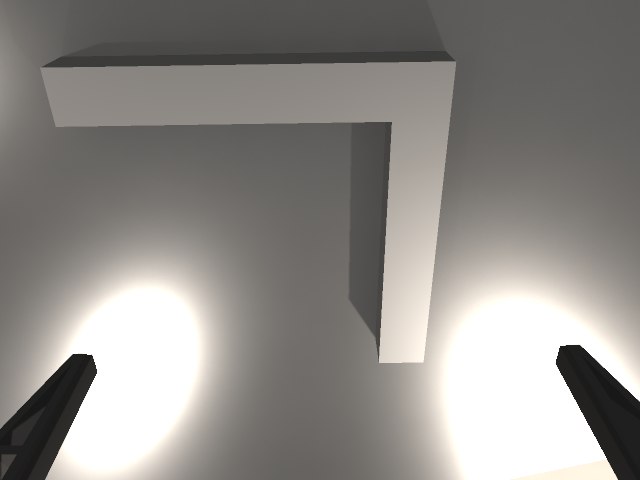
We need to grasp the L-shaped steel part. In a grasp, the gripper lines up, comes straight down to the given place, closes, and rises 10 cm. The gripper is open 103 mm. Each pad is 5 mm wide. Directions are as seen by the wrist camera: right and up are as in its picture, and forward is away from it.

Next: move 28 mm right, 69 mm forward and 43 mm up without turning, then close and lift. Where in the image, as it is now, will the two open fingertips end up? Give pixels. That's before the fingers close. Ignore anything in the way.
(258, 194) and (552, 188)

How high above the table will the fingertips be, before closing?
7 mm

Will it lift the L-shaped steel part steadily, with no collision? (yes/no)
yes

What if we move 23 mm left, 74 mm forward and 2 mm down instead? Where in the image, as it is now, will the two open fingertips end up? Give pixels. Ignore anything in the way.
(115, 322) and (402, 317)

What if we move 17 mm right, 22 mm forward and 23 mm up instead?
(194, 256) and (584, 248)

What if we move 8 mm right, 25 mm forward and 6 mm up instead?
(161, 321) and (545, 313)
